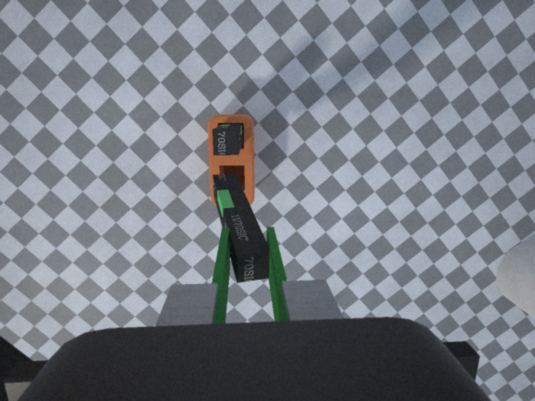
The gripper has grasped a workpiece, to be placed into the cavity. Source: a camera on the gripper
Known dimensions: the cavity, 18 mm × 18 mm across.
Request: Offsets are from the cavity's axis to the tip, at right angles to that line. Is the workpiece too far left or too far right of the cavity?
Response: left
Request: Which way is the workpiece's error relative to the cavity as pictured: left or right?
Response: Left
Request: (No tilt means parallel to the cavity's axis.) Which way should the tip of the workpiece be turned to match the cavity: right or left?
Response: Right
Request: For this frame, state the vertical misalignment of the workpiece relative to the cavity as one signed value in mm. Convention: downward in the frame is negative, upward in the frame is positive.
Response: +2.1 mm
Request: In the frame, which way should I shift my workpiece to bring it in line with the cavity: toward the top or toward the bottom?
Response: bottom
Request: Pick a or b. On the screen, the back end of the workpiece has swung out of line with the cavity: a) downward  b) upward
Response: a
